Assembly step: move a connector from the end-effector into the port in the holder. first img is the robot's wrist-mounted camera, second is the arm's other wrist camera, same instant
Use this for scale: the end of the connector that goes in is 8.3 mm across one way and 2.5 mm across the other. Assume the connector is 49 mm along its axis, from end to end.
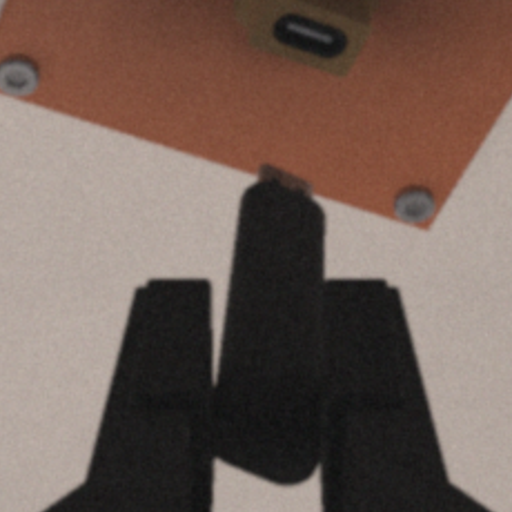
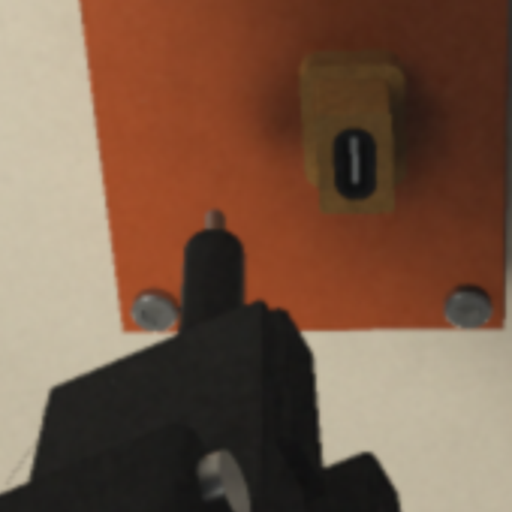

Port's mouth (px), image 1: (310, 36)
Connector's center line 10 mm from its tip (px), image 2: (214, 285)

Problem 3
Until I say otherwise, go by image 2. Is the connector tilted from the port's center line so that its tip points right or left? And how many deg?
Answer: Left, 3°
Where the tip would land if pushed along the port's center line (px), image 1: (282, 134)
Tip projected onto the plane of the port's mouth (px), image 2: (221, 188)

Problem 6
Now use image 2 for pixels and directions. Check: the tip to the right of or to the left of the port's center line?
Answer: Left
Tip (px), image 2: (216, 237)

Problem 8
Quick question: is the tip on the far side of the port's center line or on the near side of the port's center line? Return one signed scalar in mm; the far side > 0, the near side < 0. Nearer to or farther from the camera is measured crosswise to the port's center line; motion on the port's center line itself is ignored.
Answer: 5
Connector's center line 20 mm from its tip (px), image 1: (278, 270)
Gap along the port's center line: 10 mm

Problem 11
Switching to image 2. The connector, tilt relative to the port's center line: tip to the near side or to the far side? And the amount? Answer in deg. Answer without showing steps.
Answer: Far side, 7°

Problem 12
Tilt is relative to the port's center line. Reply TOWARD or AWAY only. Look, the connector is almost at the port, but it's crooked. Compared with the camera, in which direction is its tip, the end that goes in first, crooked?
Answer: AWAY
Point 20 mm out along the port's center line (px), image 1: (319, 124)
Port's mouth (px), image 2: (355, 164)
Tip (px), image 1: (285, 178)

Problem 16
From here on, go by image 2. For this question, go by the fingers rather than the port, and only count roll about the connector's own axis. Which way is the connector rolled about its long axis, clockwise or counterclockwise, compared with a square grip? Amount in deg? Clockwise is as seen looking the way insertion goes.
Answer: Clockwise, 25°
